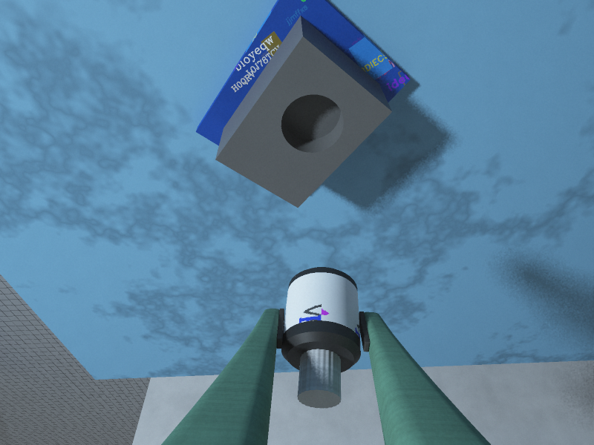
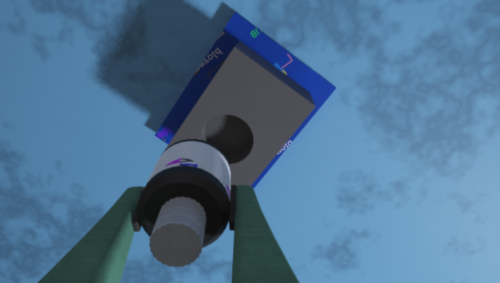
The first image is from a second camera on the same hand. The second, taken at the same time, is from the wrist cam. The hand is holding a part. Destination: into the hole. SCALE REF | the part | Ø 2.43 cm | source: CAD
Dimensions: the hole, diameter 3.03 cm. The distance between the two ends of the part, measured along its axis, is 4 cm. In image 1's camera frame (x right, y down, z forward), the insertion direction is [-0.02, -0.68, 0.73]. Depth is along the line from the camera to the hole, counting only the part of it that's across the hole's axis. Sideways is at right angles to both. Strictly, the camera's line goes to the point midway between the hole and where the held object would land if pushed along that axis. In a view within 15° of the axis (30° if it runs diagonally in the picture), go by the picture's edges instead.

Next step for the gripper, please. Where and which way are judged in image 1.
Swing the part's rear end 6° right, pivoting on its leading end. Move the part 2.1 mm right and 19.8 mm to the near side. Then push it straight in.

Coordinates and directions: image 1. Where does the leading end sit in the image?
[322, 285]

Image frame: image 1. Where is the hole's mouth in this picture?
[312, 125]

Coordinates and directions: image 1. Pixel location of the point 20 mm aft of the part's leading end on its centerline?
[321, 335]

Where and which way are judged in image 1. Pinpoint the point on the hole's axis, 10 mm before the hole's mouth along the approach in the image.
[313, 135]

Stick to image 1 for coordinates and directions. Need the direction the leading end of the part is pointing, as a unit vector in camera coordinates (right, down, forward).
[0.07, -0.68, 0.73]

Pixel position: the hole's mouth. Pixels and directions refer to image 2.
[227, 139]

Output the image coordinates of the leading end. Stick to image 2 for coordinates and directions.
[194, 170]

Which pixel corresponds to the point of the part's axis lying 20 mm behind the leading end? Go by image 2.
[186, 201]

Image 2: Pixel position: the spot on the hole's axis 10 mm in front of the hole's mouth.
[225, 146]

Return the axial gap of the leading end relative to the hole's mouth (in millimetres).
82.9

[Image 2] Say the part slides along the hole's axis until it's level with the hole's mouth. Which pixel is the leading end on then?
[224, 106]

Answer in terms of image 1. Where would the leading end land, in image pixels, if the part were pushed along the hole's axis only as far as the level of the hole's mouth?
[311, 160]
